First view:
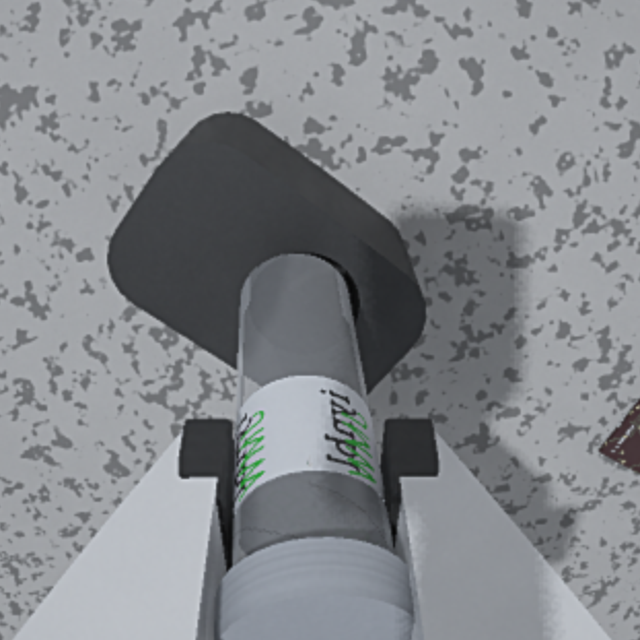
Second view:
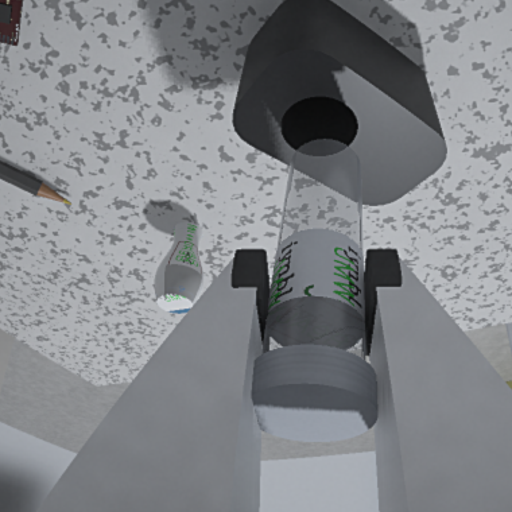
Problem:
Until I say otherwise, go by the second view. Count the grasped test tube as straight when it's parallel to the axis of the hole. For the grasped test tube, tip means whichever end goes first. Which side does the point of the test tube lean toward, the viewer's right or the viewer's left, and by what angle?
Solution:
The viewer's right, 3°
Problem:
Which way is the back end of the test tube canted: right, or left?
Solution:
It's canted left.
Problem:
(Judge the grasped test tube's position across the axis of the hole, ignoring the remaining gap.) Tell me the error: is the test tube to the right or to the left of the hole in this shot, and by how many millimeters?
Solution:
To the right, 1.7 millimeters
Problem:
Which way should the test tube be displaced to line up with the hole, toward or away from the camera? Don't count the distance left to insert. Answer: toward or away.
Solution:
toward
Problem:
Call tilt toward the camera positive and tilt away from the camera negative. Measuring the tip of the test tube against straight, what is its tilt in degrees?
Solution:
-8°
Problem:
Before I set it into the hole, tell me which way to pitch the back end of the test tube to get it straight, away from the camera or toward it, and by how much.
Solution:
Away from the camera by 8°
